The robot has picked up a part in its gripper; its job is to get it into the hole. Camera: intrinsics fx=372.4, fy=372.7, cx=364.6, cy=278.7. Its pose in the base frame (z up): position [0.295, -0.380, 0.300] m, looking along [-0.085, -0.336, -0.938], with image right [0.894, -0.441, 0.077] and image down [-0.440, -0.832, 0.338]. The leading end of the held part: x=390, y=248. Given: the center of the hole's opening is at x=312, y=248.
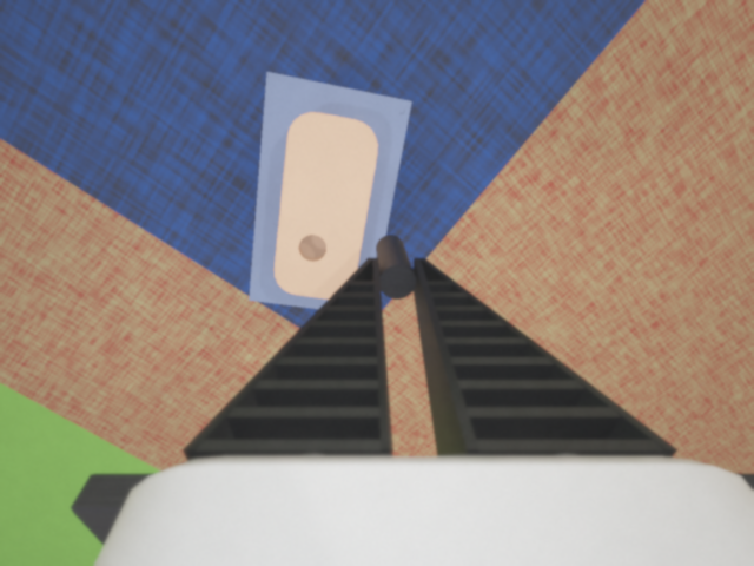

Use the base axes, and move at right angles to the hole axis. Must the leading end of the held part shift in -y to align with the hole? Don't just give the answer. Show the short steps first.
Move right ≈ -31.8 mm, along [0.90, -0.44, 0.00]
Move down in the image ≈ 3.1 mm, along [-0.44, -0.90, 0.00]
y: -31.8 × -0.44 + 3.1 × -0.9 = 11.2 mm
=> No
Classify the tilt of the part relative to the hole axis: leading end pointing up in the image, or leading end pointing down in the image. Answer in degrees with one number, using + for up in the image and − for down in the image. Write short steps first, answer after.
Leading end at x=390, y=248
30 mm back along its center line: x=395, y=274
If it were straight, that would be at x=402, y=272
The difference has a component of 2.0 px down in the image
At about 2.9 px/mm, that's 2.0 / 2.9 = 0.7 mm
Its rear end leans asin(0.7 / 30) = 1° that way, so its leading end points up in the image
=> 1
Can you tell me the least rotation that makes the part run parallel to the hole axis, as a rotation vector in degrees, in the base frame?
[1, 5, 0]
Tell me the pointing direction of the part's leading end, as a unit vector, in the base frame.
[0.08, -0.01, -1.00]
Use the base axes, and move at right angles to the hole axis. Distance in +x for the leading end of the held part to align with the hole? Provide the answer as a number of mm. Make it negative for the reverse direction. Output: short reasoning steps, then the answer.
Move right ≈ -31.8 mm, along [0.90, -0.44, 0.00]
Move down in the image ≈ 3.1 mm, along [-0.44, -0.90, 0.00]
x: -31.8 × 0.9 + 3.1 × -0.44 = -30.0 mm
=> -30.0
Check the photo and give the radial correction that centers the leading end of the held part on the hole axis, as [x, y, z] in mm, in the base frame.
[-29.8, 11.3, 0.0]
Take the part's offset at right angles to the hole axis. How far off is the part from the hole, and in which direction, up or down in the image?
3.1 mm up
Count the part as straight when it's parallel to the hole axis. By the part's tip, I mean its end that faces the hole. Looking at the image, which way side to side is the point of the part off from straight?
Right
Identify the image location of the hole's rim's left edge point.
x=298, y=248
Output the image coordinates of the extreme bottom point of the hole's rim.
x=313, y=261
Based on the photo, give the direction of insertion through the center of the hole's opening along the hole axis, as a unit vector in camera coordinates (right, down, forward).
[-0.08, -0.34, 0.94]
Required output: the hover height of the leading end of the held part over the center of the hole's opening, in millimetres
14.2 mm
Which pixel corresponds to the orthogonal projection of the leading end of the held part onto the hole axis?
x=310, y=257
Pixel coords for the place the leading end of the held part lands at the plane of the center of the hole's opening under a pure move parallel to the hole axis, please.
x=385, y=240
